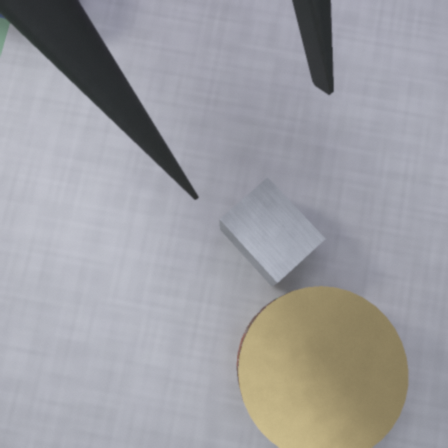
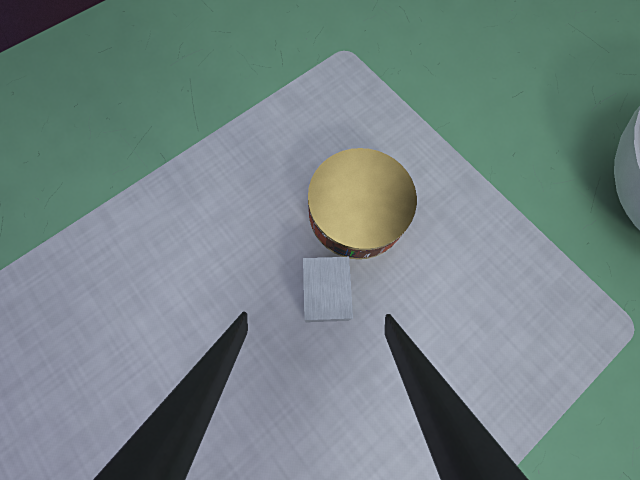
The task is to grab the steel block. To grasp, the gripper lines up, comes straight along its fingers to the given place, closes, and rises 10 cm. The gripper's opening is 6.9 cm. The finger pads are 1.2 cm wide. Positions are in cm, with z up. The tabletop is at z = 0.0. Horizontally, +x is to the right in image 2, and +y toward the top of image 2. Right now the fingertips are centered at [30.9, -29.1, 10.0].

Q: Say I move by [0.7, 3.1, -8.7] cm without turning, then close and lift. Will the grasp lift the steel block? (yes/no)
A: yes

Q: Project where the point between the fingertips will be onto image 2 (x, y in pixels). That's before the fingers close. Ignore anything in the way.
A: [325, 286]

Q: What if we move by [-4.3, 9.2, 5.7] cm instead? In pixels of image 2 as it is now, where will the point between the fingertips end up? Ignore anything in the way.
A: [213, 89]

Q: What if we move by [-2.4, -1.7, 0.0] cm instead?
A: [266, 358]

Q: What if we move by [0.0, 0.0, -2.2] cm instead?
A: [316, 324]

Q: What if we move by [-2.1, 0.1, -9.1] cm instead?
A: [288, 327]
